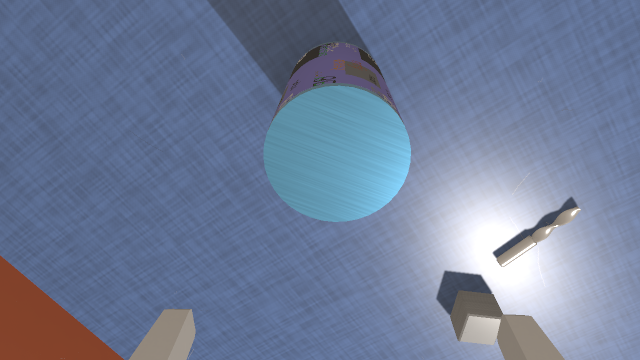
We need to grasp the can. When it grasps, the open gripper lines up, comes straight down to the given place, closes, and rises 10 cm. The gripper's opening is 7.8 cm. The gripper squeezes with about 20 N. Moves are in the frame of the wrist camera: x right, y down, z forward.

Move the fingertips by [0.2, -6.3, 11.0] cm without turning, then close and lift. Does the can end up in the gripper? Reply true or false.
true

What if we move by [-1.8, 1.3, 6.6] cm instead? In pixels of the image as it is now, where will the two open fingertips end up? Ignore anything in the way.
[197, 300] and [387, 303]

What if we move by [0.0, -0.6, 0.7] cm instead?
[201, 290] and [488, 295]
